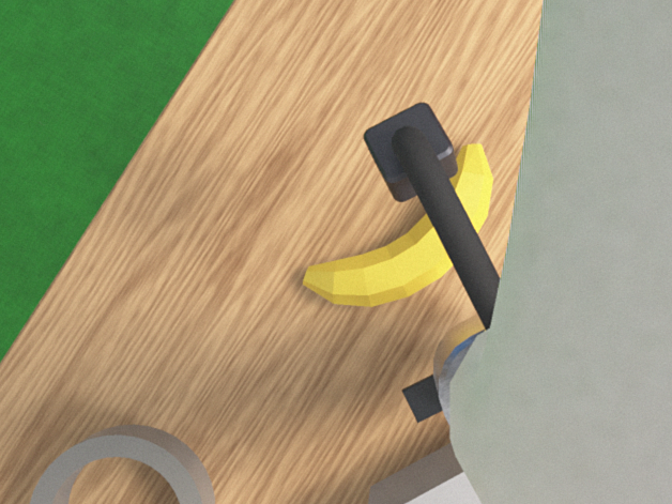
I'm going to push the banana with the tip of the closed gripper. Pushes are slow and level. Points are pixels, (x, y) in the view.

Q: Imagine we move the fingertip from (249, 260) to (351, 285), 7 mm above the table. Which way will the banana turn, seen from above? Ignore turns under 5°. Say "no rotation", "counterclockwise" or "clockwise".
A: counterclockwise

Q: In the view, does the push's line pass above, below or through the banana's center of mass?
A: Below it

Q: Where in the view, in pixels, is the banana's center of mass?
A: (416, 244)
